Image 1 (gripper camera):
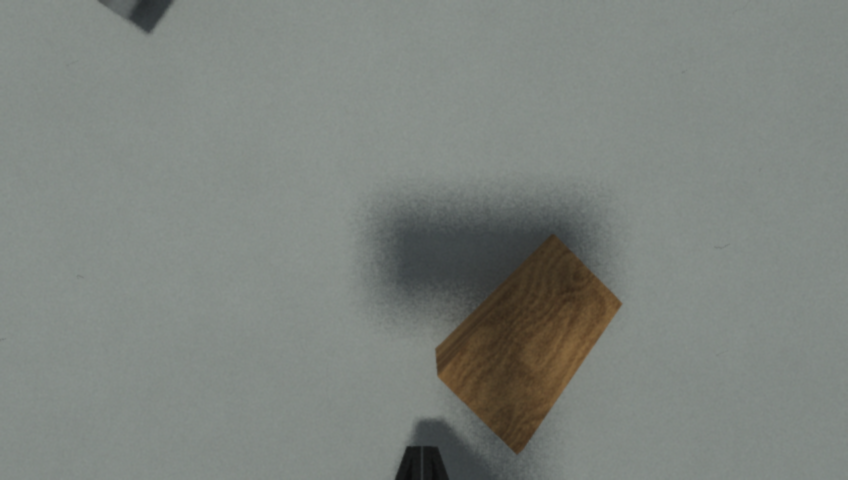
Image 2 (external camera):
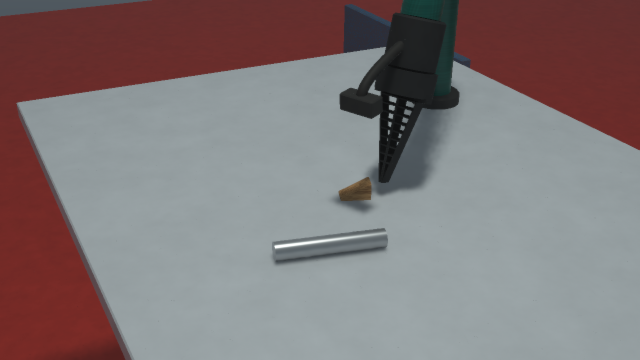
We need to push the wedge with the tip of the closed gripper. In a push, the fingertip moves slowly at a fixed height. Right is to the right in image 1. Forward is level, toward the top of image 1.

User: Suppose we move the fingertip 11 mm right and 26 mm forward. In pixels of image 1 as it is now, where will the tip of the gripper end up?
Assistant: (470, 365)

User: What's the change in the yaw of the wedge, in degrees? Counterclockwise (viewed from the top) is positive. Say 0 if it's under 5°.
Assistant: -28

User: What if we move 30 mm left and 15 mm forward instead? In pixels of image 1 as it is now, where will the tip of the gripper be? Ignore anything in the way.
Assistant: (290, 411)

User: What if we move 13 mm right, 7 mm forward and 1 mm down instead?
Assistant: (477, 441)
